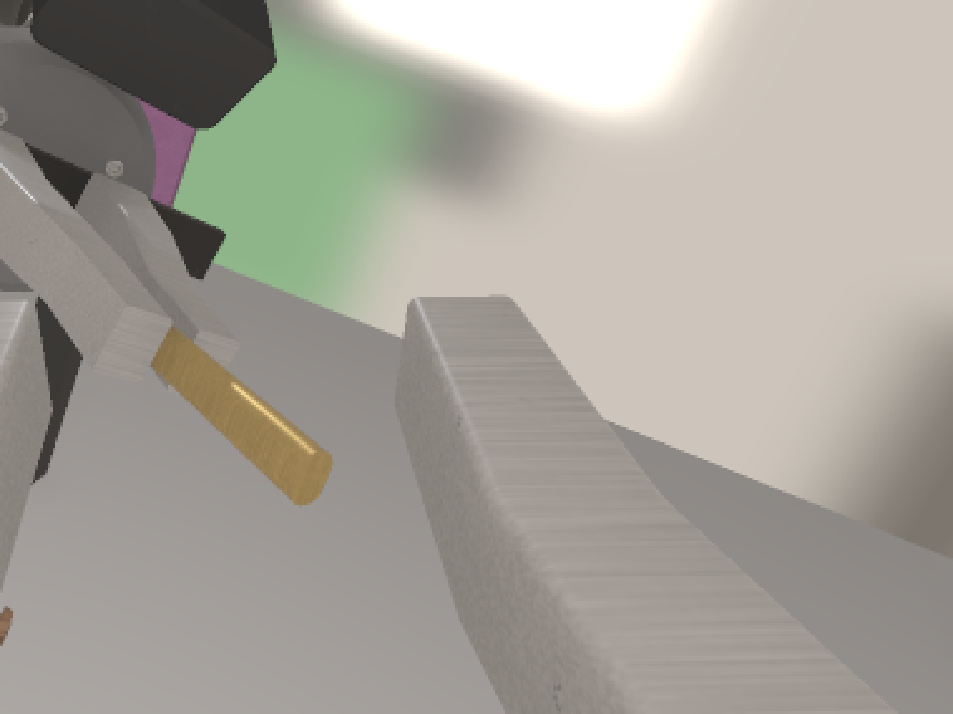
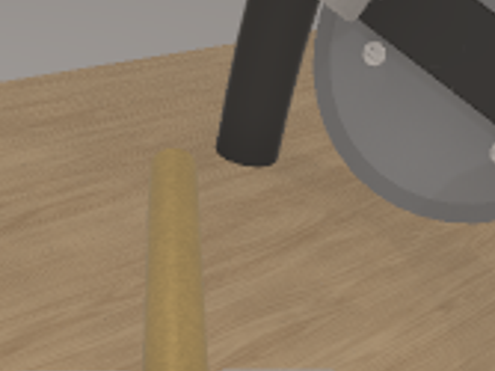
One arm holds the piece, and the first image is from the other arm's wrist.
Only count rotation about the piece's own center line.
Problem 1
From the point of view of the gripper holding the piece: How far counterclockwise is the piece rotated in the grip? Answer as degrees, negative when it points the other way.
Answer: -4.6
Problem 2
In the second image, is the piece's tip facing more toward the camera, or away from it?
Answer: Away
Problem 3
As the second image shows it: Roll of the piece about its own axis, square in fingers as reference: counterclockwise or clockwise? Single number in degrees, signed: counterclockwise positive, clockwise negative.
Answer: -4.6
